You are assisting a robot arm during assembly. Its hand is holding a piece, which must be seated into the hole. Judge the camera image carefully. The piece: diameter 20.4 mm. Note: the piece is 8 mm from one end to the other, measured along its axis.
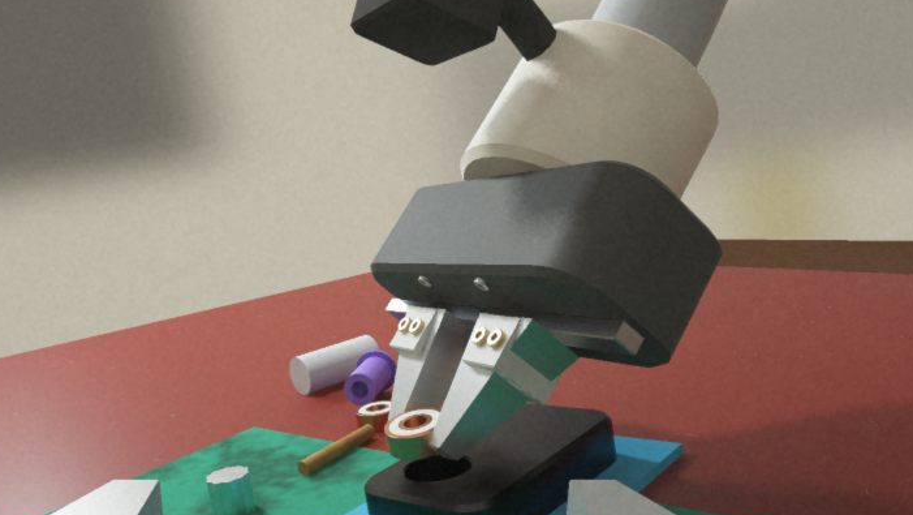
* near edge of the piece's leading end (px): (423, 458)
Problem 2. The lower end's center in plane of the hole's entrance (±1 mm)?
no
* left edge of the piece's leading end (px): (389, 450)
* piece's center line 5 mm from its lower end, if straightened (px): (418, 428)
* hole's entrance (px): (437, 467)
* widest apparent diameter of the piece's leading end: 64 px
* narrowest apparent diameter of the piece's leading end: 29 px
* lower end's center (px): (420, 443)
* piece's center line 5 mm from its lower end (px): (417, 429)
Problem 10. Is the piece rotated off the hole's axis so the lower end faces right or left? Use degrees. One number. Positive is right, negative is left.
4.4
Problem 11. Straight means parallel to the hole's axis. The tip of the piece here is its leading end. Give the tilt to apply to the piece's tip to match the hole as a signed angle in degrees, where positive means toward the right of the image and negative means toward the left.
-4.4°
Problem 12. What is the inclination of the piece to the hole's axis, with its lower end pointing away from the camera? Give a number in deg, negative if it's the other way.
6.5
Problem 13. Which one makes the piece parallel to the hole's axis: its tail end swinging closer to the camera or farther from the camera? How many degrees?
6.5° farther
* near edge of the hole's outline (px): (439, 479)
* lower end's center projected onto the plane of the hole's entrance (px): (424, 468)
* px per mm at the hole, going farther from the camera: 1.2
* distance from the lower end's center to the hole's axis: 4.0 mm
